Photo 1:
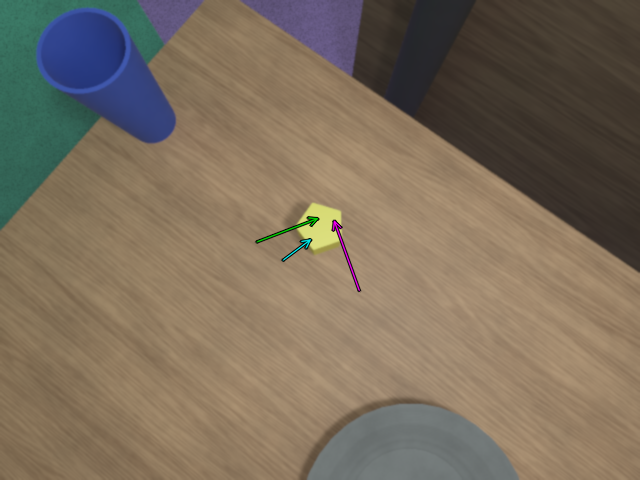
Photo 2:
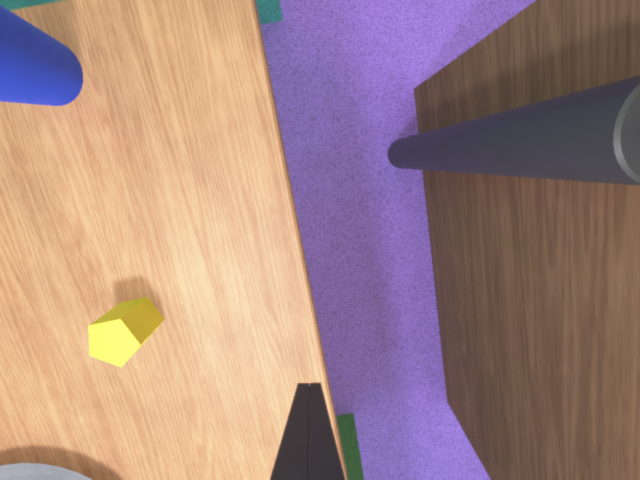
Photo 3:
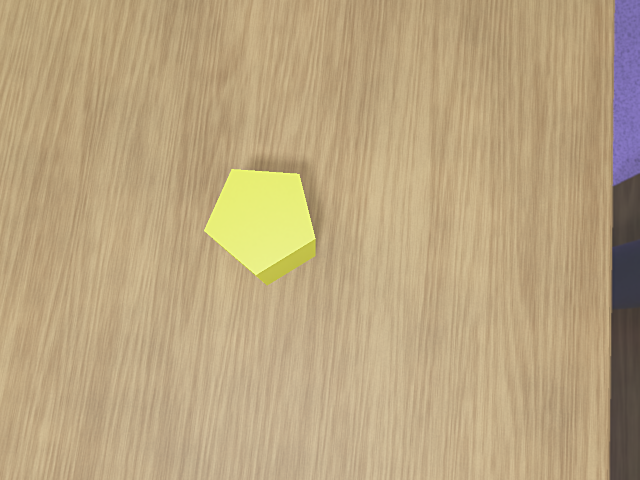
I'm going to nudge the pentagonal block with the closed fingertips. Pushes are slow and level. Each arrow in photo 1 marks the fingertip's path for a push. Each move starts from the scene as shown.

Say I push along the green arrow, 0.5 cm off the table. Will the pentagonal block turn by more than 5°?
Yes

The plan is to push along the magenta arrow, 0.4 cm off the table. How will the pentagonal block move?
It slides, and turns counterclockwise by about 55° (seen from above).
